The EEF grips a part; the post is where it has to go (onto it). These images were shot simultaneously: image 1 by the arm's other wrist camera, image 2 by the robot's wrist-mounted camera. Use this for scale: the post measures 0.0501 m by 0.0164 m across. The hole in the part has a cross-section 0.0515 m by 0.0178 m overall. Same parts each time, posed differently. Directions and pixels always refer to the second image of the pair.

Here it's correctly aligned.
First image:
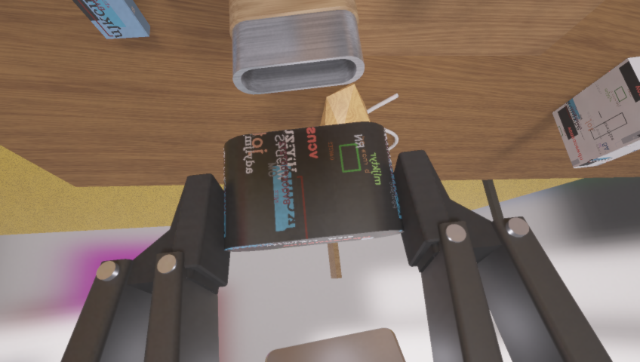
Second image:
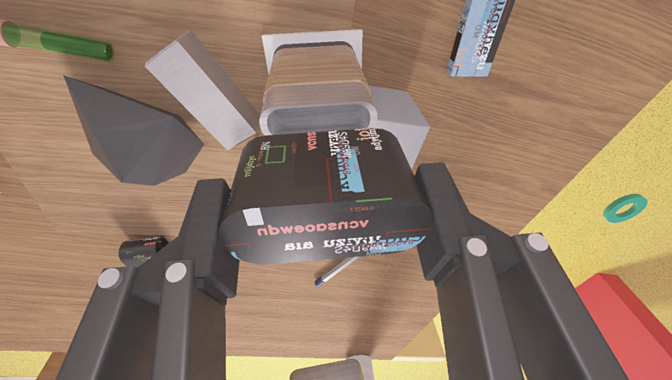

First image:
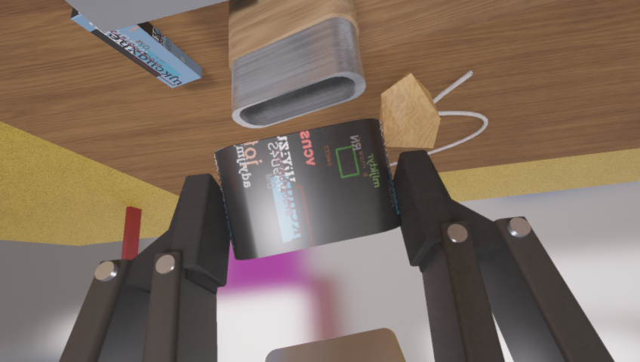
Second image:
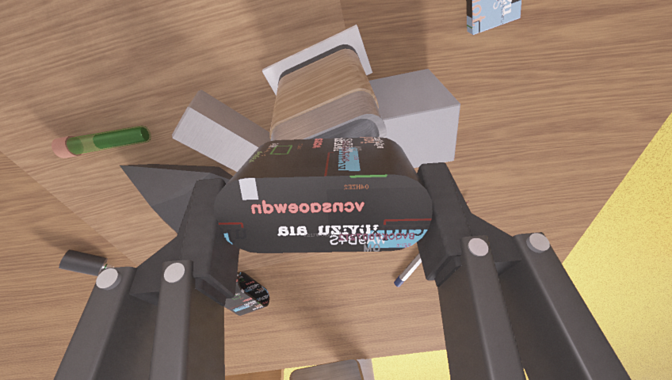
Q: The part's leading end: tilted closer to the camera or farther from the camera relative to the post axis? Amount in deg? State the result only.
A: Farther, 16°

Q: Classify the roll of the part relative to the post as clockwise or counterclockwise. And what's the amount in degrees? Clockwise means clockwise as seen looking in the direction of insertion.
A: Clockwise, 21°

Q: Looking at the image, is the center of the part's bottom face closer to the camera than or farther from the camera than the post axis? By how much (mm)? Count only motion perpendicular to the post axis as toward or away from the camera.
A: Closer, 0.4 mm

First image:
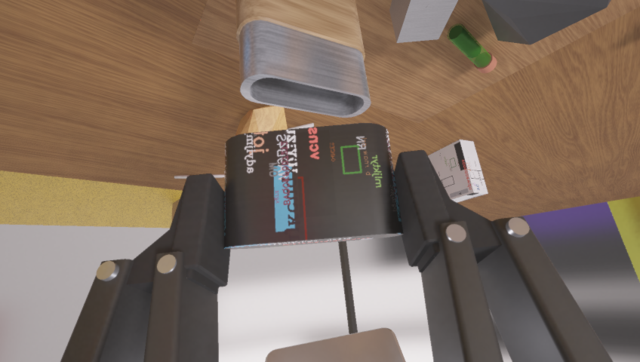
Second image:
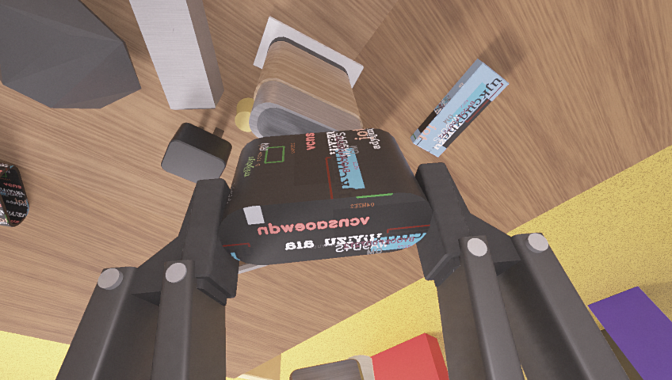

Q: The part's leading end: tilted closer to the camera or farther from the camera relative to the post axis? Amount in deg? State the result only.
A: Farther, 2°

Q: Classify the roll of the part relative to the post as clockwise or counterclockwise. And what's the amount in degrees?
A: Counterclockwise, 29°

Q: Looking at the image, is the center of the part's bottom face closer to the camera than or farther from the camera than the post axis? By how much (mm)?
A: Closer, 1.0 mm
